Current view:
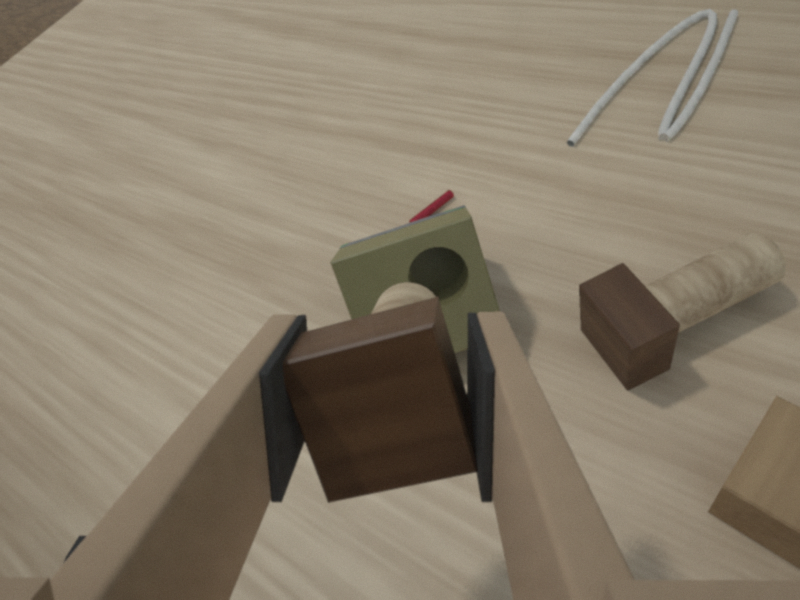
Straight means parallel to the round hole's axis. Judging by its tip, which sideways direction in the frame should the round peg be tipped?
Left
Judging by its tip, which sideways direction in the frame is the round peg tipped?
Right
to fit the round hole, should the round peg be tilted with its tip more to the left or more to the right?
left
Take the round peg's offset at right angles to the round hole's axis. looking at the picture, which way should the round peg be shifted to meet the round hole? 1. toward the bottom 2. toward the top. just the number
2
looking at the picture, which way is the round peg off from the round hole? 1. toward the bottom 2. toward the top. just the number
1
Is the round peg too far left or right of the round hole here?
left
